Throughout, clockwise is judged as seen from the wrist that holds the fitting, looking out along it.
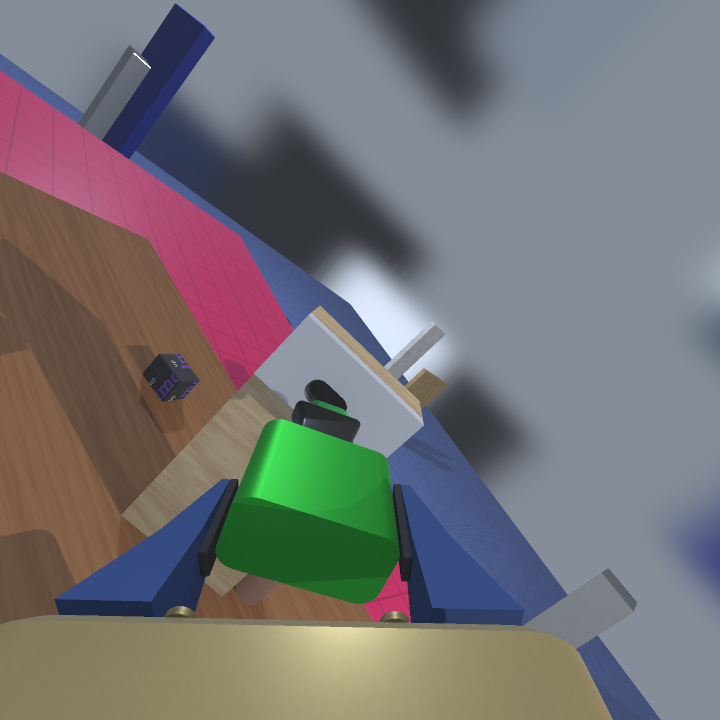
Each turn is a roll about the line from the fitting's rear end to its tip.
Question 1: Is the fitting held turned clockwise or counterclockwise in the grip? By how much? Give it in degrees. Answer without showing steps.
Clockwise, 20°

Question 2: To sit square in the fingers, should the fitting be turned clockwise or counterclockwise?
Counterclockwise
